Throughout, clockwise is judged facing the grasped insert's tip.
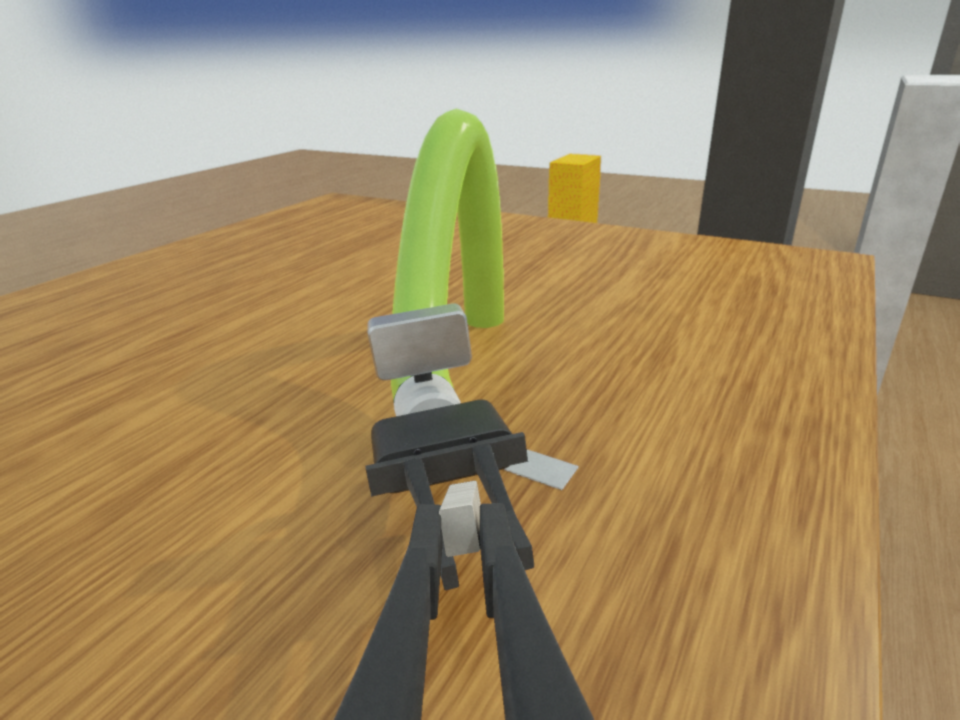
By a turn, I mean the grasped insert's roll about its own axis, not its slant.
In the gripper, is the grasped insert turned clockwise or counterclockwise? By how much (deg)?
9.1 degrees clockwise
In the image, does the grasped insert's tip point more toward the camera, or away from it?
away
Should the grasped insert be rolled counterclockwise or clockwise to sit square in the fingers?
counterclockwise
